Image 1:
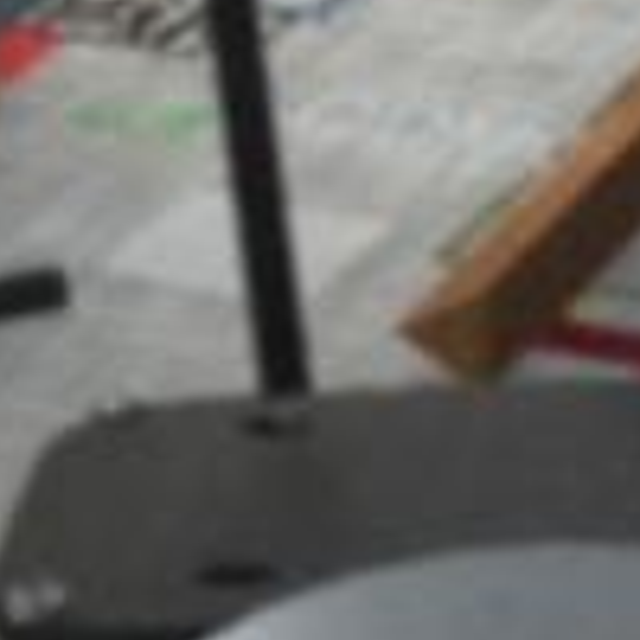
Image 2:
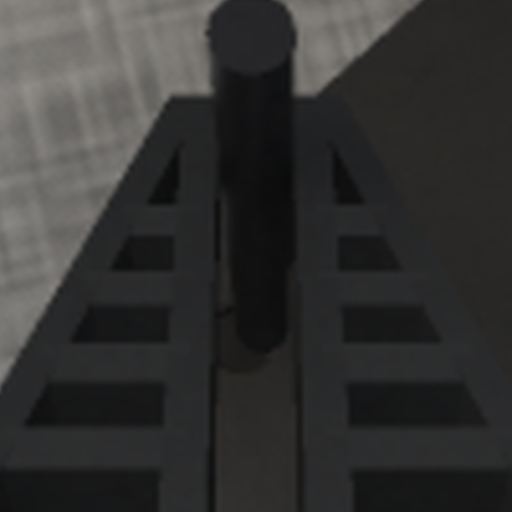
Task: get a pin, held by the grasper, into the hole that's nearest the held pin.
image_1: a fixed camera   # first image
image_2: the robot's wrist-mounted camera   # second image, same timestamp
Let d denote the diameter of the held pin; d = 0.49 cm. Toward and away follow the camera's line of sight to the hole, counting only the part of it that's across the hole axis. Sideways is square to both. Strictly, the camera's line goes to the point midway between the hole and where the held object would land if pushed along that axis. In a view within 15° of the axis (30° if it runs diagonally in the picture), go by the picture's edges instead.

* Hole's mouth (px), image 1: [274, 424]
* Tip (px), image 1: [286, 393]
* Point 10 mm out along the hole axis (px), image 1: [268, 315]
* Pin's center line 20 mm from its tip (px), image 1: [255, 170]
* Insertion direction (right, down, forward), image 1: [0.04, 0.99, 0.16]
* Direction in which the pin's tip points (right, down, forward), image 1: [0.13, 0.99, 0.07]
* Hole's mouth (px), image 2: [241, 336]
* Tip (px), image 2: [262, 325]
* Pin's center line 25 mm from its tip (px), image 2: [258, 243]
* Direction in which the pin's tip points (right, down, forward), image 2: [0.01, 0.46, 0.89]
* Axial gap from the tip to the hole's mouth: 3.0 mm
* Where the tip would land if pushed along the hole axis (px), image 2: [257, 333]
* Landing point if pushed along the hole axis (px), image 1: [288, 426]
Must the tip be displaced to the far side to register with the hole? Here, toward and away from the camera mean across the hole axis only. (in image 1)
Yes
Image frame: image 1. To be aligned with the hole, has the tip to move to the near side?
No
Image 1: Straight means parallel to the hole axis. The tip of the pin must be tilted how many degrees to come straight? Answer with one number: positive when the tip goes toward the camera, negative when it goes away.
-6.0°
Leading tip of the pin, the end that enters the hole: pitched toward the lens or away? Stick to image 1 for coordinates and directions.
Toward the lens
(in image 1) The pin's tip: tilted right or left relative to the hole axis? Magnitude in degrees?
4.9° right
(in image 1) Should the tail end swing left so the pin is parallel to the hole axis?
No
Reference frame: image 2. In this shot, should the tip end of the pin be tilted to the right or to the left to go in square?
It should be tilted to the left.
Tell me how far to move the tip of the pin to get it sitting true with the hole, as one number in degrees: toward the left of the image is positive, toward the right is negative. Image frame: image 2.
7.0°
